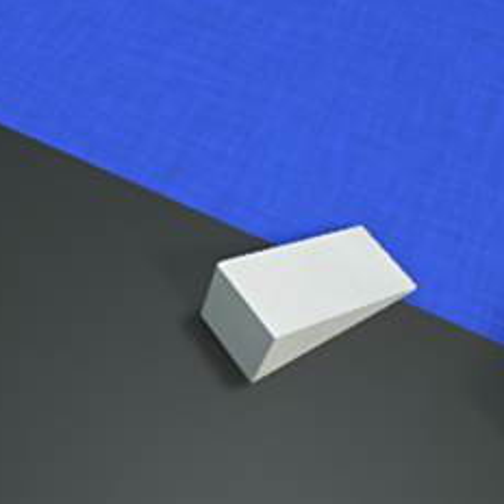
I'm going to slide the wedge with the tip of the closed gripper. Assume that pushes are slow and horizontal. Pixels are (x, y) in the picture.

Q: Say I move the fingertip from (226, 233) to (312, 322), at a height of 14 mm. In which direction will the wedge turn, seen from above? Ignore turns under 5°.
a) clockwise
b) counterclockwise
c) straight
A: b
